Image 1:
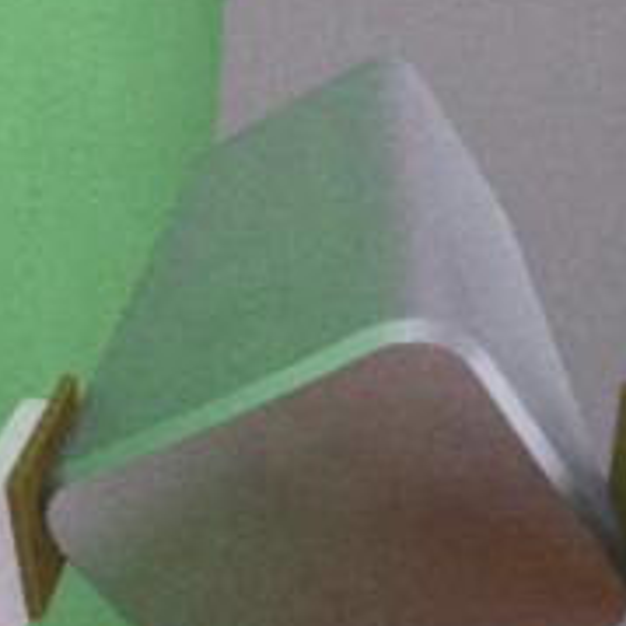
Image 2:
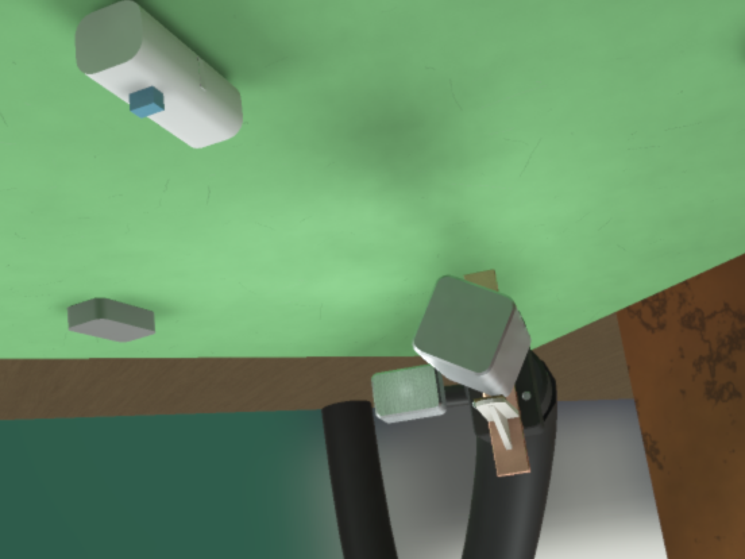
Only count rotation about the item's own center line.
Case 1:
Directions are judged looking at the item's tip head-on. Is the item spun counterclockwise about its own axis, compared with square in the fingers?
No

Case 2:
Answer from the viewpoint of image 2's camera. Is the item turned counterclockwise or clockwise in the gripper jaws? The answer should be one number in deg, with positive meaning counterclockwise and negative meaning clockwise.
-31

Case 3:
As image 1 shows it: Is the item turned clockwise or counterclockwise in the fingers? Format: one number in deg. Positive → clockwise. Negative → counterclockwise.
-31
